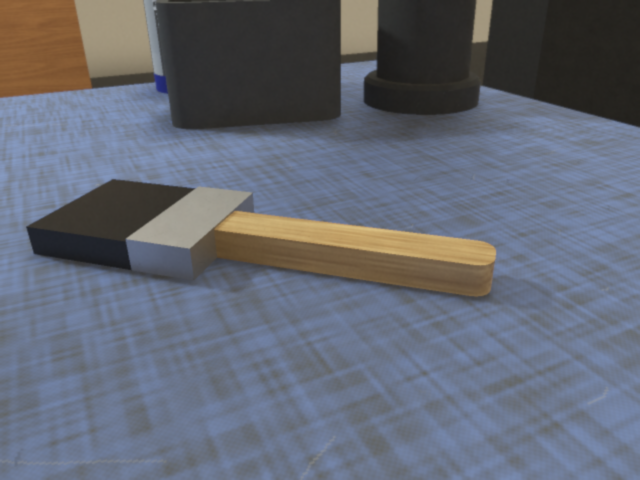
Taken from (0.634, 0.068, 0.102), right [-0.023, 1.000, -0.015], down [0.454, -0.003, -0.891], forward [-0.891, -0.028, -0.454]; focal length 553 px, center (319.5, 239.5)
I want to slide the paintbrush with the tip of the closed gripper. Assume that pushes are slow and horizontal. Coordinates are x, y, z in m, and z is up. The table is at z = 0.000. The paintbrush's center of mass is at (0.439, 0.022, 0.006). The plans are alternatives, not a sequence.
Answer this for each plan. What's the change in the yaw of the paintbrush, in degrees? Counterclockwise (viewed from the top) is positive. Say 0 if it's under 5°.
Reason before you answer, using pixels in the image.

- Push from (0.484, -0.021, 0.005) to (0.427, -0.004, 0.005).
Center of mass: (216, 231)
Path: (59, 296) to (160, 222)
Looking along the push, its line passes 0.028 m left of the center of mass.
Pushing on the left turns it clockwise.
Answer: -23

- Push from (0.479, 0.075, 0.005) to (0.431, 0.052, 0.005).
Center of mass: (216, 231)
Path: (357, 287) to (294, 225)
Looking along the push, its line passes 0.031 m right of the center of mass.
Pushing on the right turns it counterclockwise.
Answer: 28

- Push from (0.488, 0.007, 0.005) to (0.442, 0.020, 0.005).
Center of mass: (216, 231)
Path: (141, 304) to (212, 238)
The line of the push goes through the center of mass.
That leaves almost no lever to turn it.
Answer: 0

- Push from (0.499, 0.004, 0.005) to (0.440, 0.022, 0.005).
Center of mass: (216, 231)
Path: (120, 322) to (216, 234)
The line of the push goes through the center of mass.
That leaves almost no lever to turn it.
Answer: 0

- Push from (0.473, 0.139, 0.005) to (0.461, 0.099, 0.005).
Center of mass: (216, 231)
Path: (546, 280) to (421, 263)
The line of the push goes through the center of mass.
That leaves almost no lever to turn it.
Answer: 0
